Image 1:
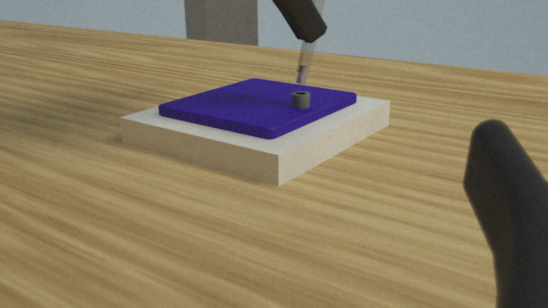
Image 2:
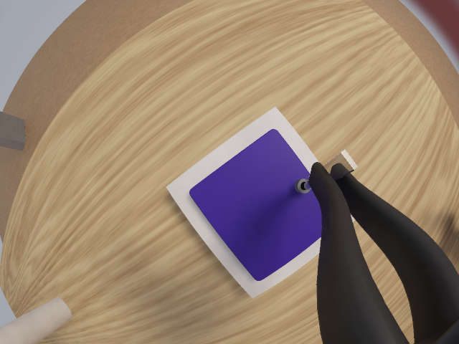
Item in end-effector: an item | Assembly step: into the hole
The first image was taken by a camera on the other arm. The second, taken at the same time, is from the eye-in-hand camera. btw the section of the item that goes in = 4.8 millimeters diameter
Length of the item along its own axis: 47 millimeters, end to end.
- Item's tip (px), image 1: (300, 83)
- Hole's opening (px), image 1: (300, 93)
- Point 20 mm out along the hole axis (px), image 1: (301, 53)
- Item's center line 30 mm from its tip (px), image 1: (313, 23)
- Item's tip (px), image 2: (307, 186)
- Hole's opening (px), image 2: (304, 186)
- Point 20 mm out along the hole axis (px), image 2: (316, 185)
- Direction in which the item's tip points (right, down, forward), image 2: [0.04, 0.28, 0.96]
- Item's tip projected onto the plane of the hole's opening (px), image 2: (304, 186)
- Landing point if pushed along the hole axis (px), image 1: (300, 93)
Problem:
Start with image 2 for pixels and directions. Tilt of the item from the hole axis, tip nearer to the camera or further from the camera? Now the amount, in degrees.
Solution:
Nearer, 1 deg
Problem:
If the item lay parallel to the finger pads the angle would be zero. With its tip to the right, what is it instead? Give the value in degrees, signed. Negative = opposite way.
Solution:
-1
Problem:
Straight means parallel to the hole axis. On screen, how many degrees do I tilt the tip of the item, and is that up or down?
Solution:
12°, up
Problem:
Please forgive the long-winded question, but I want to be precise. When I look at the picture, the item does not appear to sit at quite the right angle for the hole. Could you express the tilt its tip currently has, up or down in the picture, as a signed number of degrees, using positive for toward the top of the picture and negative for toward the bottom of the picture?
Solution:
-12°
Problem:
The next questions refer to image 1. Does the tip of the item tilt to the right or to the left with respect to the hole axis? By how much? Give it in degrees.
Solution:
Left, 11 deg
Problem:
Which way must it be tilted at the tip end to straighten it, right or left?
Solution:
right
